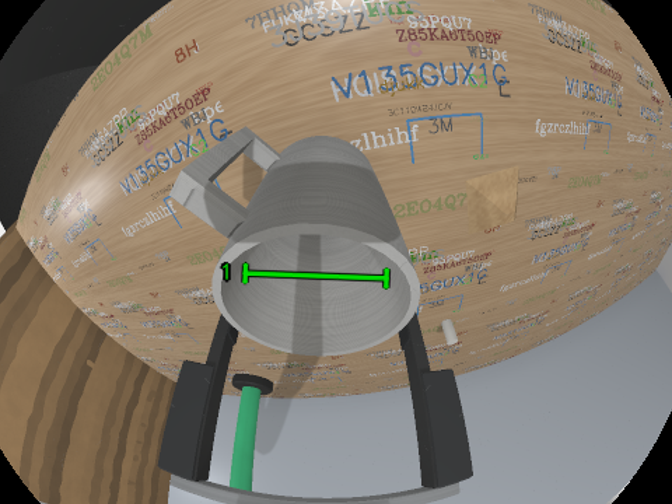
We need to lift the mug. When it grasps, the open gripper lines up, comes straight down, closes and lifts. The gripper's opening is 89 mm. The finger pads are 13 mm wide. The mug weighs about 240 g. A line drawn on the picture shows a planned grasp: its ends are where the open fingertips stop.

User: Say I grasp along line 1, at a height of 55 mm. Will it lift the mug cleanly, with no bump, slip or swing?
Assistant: No.
